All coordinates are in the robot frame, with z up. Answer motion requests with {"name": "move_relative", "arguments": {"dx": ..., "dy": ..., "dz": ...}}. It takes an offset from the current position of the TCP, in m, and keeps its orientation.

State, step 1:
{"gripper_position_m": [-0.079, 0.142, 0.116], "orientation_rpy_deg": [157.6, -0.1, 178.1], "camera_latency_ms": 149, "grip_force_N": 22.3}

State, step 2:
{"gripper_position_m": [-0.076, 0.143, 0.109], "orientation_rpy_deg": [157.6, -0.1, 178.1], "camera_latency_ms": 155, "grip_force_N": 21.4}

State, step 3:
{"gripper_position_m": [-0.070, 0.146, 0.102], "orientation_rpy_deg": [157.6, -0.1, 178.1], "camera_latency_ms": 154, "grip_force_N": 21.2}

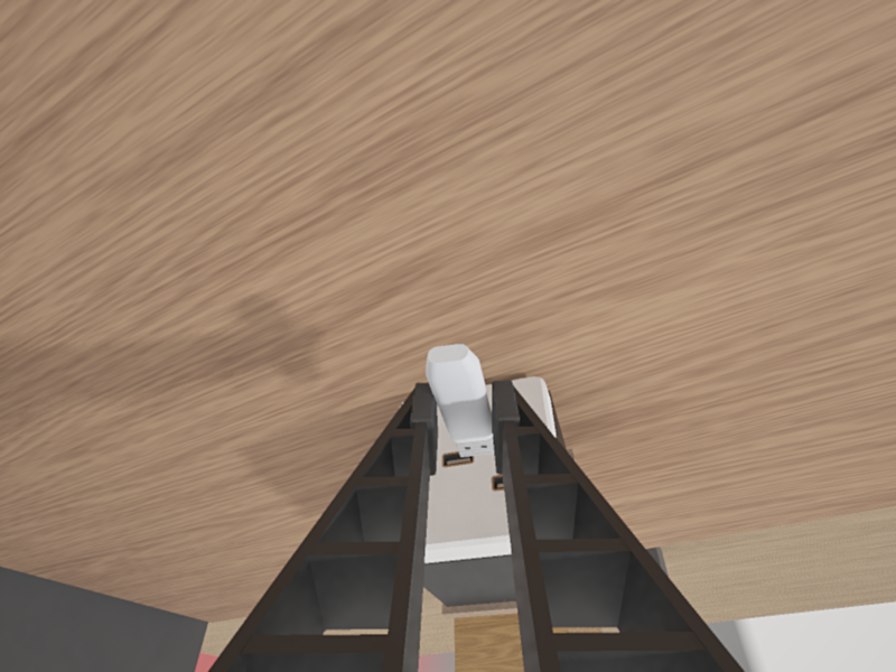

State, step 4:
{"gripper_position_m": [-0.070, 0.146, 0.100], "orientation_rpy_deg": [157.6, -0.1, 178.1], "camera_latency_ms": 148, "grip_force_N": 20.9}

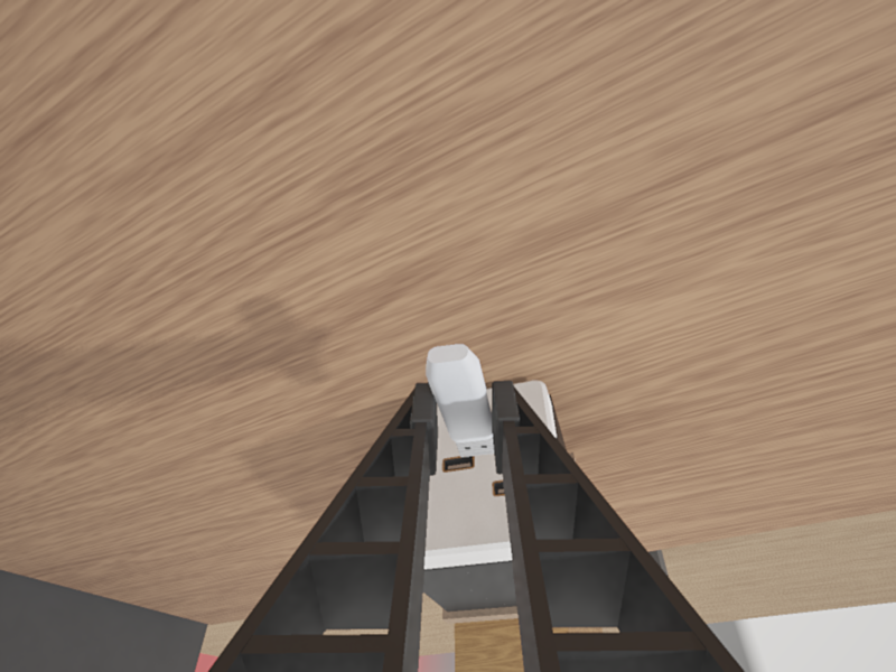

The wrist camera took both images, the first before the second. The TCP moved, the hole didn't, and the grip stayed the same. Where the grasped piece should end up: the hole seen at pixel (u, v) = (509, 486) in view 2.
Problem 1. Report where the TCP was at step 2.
[-0.076, 0.143, 0.109]
